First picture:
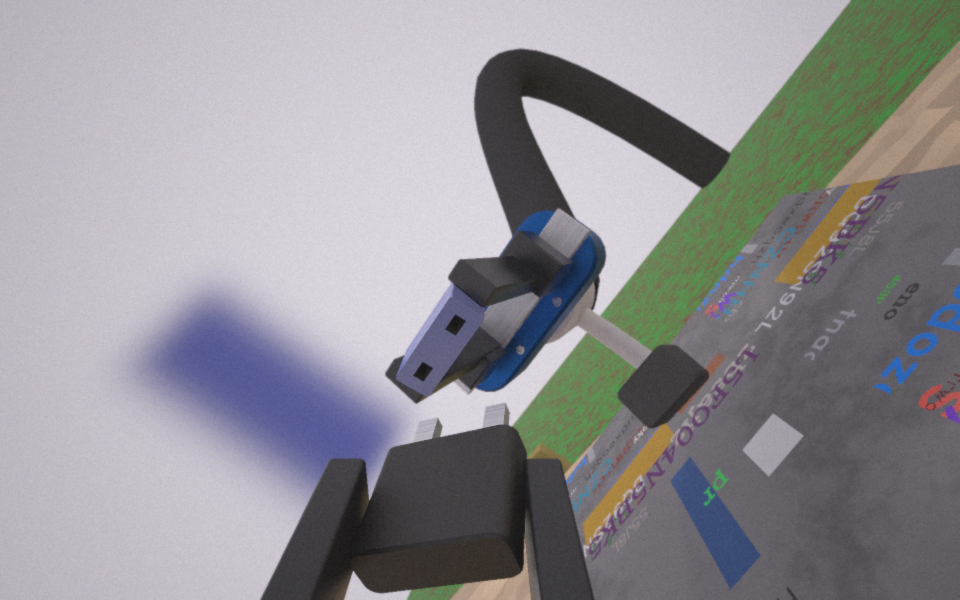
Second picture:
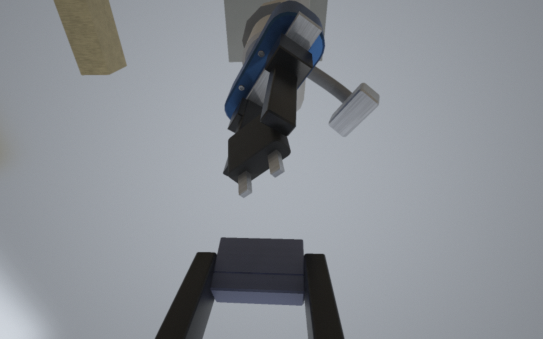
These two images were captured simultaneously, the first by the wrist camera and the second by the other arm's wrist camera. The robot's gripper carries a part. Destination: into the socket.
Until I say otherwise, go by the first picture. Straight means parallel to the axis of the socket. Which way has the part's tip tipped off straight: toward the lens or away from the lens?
Toward the lens, by 8.7°.
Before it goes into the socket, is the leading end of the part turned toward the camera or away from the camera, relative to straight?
toward
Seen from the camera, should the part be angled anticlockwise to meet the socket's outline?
Yes
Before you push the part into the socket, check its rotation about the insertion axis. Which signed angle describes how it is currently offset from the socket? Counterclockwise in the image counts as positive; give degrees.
-36.6°
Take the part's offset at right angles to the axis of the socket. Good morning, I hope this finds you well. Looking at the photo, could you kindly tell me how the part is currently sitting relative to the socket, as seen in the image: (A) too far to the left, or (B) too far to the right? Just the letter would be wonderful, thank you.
B
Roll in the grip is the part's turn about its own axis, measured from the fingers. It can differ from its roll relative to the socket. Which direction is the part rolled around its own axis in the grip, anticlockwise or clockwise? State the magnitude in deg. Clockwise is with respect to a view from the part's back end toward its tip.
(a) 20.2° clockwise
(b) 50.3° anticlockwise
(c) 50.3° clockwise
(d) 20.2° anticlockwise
d
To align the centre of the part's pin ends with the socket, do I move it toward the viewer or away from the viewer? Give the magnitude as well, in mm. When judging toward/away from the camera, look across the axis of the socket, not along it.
toward, 7.3 mm
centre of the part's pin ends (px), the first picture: (464, 415)
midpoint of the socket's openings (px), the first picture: (439, 348)
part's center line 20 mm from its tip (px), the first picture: (453, 466)
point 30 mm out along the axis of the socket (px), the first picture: (428, 392)
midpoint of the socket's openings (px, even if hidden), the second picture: (262, 246)
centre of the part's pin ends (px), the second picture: (261, 184)
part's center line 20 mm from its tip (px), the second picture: (258, 159)
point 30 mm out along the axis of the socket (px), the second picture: (266, 198)
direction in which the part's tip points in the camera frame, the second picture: [0.11, 0.68, -0.72]
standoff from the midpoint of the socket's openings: 28.0 mm
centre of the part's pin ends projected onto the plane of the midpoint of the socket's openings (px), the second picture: (256, 230)
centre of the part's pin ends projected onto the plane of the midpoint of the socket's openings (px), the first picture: (468, 371)
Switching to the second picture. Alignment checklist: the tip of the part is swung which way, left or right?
right
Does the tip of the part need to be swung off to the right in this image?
No.
